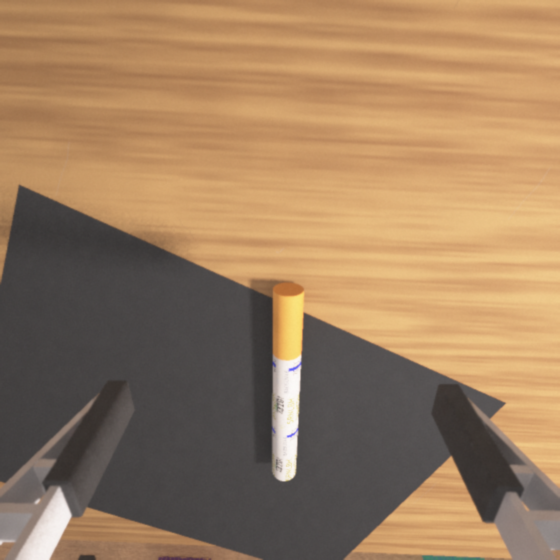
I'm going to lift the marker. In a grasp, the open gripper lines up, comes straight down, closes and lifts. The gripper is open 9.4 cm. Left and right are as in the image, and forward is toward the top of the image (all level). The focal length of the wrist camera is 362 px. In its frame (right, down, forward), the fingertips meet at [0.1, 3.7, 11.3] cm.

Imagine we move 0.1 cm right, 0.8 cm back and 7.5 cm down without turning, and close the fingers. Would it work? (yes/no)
no

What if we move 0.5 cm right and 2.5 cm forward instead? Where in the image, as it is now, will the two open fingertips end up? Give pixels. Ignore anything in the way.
[134, 329] and [468, 332]

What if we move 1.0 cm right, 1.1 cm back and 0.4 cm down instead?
[172, 411] and [454, 414]

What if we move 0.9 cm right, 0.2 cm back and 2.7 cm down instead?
[183, 348] and [430, 350]

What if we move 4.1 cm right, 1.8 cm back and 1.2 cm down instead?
[264, 410] and [525, 413]

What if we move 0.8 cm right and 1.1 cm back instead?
[160, 420] and [451, 424]

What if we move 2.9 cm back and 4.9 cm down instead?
[182, 366] and [383, 368]

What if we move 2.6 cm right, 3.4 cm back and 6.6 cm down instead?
[242, 353] and [424, 355]
